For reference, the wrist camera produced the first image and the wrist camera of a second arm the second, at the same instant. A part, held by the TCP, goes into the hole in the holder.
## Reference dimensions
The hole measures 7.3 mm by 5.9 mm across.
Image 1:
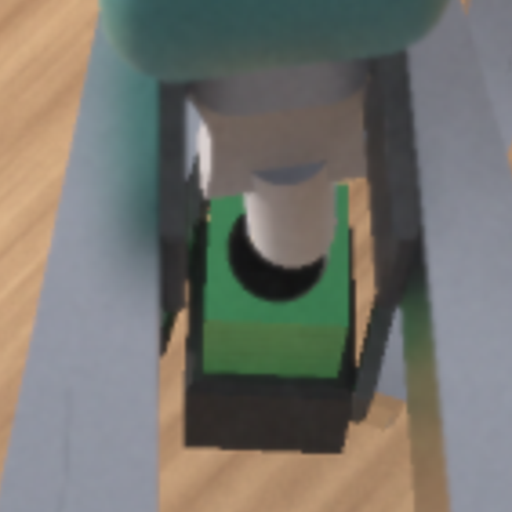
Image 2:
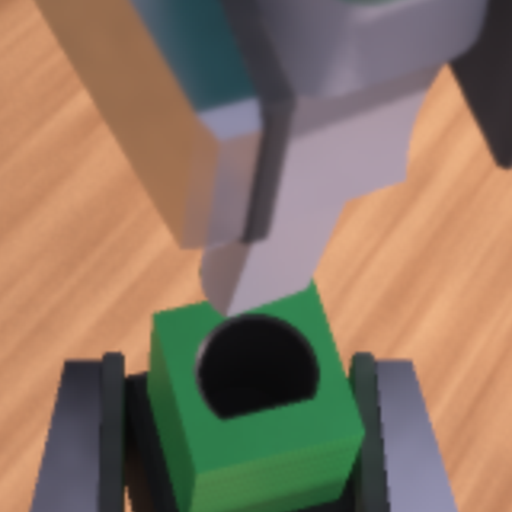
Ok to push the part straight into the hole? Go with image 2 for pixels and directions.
No. Tilt the part's tail end 4° left, pivoting on its tip. Twist it 9° clockwise, as seen from its tail end. Move the part 1 mm right and 1 mm toward the camera. Then slide it straight in.
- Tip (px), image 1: (292, 223)
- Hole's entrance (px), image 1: (277, 249)
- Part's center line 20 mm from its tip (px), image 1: (282, 106)
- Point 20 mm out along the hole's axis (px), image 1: (289, 149)
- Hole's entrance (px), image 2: (257, 371)
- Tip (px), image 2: (252, 277)
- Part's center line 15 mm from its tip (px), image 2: (300, 152)
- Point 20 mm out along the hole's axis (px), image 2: (288, 229)
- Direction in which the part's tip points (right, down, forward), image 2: [-0.13, 0.56, 0.82]
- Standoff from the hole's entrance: 11 mm
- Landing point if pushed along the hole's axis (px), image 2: (239, 349)
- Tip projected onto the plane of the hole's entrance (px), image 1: (286, 273)
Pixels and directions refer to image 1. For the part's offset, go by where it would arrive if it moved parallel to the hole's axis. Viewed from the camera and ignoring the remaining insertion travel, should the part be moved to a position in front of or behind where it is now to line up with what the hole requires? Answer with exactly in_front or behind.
behind
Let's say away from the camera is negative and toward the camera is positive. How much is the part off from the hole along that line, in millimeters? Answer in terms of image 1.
+2 mm
